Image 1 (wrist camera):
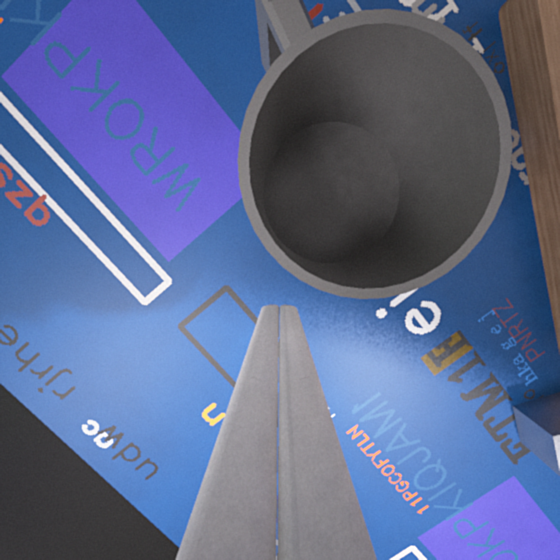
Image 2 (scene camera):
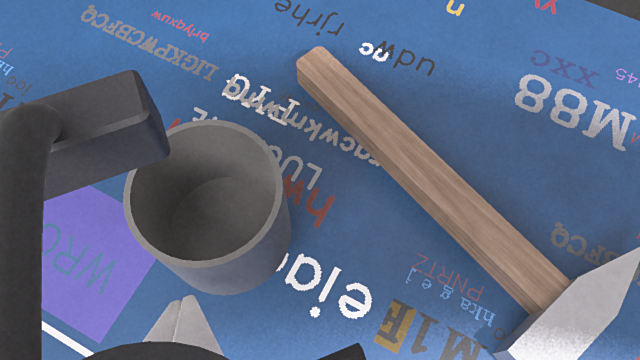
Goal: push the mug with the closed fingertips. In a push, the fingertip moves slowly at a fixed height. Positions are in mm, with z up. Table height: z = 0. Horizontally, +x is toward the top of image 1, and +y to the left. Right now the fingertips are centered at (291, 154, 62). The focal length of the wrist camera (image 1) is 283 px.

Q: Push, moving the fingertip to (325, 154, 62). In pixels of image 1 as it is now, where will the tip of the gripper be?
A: (280, 226)

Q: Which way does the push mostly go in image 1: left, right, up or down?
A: up

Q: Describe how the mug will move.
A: It slides, and turns clockwise by about 10° (seen from above).

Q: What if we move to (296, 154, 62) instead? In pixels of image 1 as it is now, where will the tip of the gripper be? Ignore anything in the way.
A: (279, 301)

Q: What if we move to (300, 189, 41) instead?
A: (205, 282)

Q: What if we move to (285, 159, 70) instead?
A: (267, 335)

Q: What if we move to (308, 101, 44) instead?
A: (396, 266)

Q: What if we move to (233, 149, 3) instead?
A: (287, 374)

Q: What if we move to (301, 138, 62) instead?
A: (319, 288)

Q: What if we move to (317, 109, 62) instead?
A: (397, 248)

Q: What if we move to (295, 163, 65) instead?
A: (257, 305)
